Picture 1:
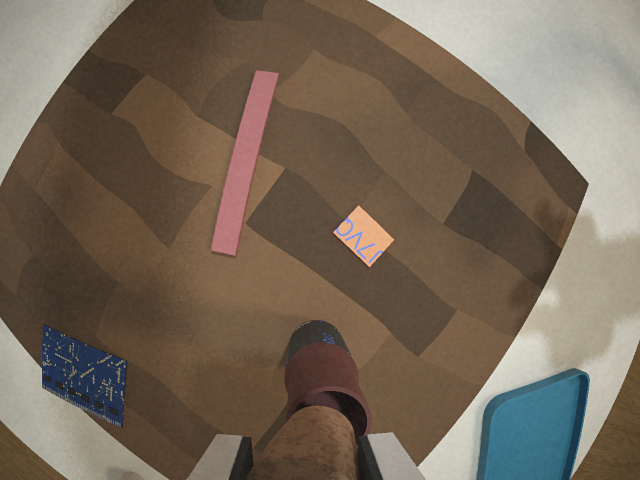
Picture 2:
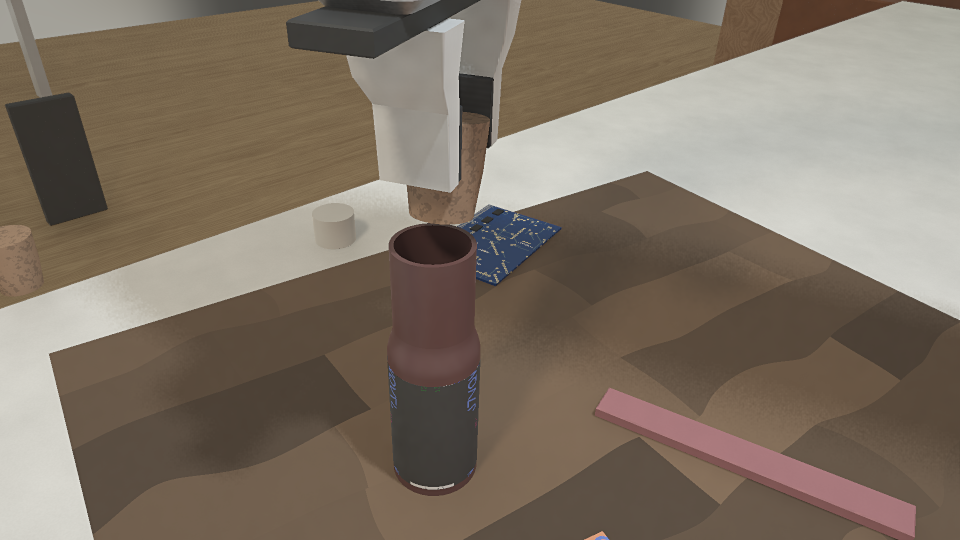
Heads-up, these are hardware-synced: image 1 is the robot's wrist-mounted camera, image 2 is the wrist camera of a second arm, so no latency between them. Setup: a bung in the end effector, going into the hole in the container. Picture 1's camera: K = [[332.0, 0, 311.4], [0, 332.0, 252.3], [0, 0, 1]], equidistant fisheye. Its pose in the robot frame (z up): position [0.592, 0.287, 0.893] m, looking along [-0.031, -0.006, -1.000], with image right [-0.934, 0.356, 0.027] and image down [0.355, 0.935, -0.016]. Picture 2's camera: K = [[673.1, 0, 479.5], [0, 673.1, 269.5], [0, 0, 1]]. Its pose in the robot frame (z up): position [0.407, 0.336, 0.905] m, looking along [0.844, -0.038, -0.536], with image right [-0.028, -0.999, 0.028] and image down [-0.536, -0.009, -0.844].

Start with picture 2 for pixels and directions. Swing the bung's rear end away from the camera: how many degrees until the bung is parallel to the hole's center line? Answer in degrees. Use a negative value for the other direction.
-10

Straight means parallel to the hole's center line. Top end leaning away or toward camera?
away

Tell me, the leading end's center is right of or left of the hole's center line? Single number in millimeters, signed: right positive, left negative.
3

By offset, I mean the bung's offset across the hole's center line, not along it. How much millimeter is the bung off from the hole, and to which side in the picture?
3 mm to the right

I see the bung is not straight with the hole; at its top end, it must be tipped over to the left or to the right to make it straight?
It must be tipped to the left.

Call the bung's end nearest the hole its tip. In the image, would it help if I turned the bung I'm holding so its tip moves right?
Yes

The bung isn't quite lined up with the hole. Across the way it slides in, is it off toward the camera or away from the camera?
away

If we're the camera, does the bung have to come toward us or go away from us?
toward us
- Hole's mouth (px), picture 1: (328, 425)
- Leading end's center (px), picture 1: (319, 435)
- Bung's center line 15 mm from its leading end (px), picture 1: (311, 462)
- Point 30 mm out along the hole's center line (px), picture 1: (337, 476)
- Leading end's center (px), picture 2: (441, 214)
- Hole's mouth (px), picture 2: (432, 244)
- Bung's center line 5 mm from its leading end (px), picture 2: (442, 199)
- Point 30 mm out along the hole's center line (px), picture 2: (431, 161)
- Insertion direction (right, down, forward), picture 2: [-0.03, 0.84, 0.54]
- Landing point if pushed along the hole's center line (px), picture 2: (441, 239)
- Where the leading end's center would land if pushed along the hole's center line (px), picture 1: (318, 421)
